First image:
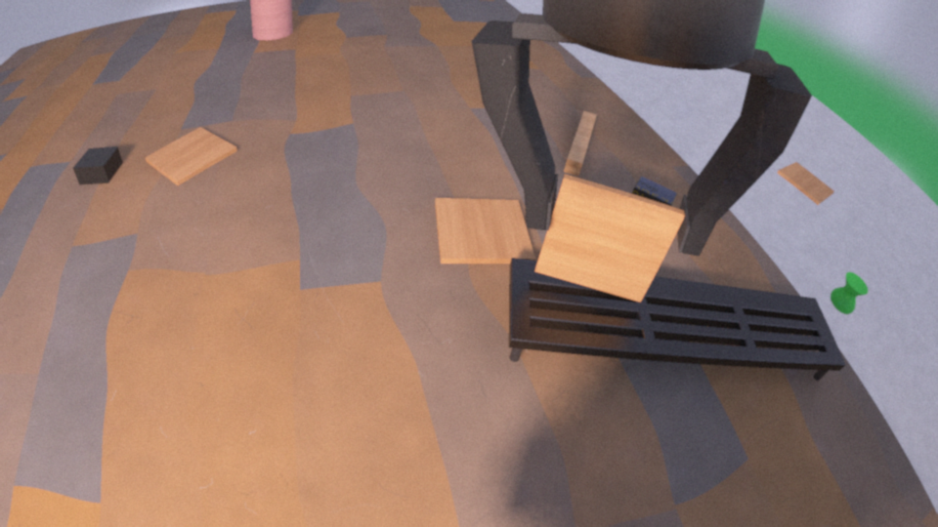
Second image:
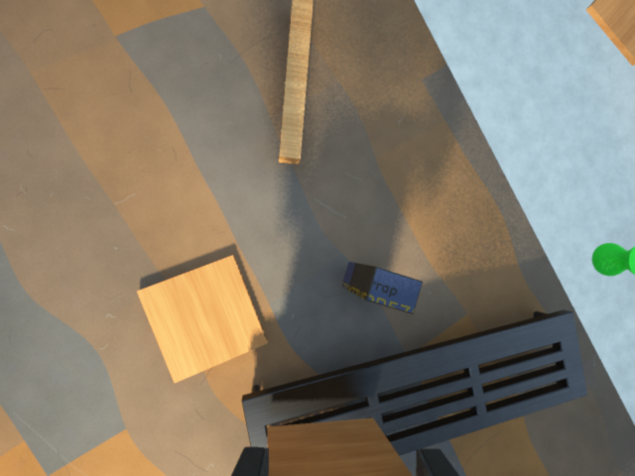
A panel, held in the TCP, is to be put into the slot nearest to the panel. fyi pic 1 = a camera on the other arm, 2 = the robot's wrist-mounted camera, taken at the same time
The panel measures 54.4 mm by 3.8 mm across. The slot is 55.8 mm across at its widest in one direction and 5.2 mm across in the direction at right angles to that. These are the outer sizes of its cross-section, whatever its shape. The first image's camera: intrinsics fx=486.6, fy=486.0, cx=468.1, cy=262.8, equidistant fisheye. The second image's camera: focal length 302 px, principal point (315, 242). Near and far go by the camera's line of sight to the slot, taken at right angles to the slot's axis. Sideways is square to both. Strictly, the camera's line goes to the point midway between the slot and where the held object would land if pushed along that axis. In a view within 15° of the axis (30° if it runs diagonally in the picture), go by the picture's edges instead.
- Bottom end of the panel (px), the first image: (588, 284)
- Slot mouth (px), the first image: (584, 292)
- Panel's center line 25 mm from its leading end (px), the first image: (605, 246)
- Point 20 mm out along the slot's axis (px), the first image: (596, 263)
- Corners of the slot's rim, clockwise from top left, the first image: (529, 281), (635, 294), (636, 301), (530, 289)
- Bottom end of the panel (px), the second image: (321, 425)
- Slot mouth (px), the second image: (318, 416)
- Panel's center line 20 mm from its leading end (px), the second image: (330, 450)
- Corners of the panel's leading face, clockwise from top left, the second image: (267, 426), (372, 417), (372, 425), (267, 434)
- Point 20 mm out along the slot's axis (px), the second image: (326, 440)
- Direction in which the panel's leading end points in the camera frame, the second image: [-0.17, 0.05, 0.98]
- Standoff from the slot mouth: 6.8 mm
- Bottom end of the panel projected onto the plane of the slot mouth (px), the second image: (319, 418)
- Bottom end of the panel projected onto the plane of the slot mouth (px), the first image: (584, 293)

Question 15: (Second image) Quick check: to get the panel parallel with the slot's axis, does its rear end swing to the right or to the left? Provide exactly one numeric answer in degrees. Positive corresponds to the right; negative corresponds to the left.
-1

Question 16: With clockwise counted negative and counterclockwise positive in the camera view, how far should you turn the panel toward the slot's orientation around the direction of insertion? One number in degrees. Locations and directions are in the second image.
+12°

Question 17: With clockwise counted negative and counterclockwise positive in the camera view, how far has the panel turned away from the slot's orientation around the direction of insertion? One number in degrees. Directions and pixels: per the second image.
-12°

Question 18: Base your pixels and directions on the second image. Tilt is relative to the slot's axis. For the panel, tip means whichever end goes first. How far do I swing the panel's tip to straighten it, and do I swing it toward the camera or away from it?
2°, toward the camera

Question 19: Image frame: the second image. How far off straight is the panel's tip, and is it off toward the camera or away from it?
2°, away from the camera

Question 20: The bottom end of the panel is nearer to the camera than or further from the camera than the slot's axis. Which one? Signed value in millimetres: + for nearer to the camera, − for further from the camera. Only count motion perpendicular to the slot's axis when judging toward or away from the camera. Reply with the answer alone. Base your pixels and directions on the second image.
-1.2

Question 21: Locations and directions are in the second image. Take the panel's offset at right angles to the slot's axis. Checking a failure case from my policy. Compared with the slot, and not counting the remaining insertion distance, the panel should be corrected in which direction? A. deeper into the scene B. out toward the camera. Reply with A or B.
B
